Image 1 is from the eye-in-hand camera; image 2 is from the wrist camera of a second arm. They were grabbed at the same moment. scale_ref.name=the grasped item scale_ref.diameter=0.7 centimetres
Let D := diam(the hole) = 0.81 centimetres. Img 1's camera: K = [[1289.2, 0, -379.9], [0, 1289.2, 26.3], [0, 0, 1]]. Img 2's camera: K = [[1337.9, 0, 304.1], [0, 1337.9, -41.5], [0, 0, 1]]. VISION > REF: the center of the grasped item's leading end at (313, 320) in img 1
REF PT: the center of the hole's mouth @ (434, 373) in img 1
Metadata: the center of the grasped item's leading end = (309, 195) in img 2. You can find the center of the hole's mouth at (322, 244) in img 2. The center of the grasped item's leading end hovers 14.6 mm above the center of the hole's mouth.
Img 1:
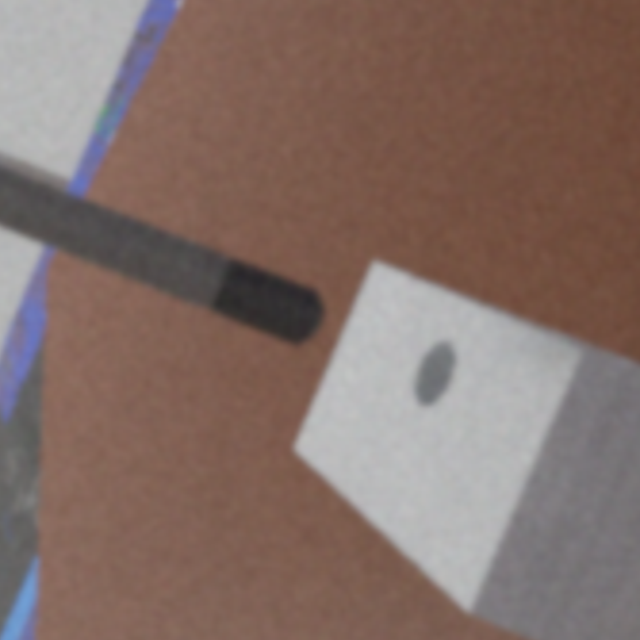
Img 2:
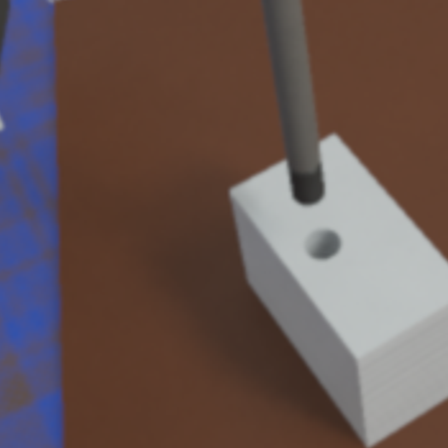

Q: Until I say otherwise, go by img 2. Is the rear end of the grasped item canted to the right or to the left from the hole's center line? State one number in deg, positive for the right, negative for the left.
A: 0
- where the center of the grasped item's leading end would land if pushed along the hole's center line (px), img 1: (444, 373)
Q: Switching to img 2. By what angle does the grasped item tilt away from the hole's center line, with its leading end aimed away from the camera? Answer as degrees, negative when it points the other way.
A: 0
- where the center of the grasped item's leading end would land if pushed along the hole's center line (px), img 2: (315, 239)
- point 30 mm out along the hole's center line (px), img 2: (309, 150)
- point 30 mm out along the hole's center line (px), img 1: (174, 269)
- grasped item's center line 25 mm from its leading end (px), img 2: (297, 112)
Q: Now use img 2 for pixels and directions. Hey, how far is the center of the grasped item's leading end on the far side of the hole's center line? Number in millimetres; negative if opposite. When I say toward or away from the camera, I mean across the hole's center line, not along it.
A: 2
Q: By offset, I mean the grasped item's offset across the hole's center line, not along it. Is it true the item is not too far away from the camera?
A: No
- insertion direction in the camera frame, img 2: [0.09, 0.75, 0.65]
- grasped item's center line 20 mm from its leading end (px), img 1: (141, 252)
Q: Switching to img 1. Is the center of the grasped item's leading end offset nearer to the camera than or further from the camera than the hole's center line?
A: nearer
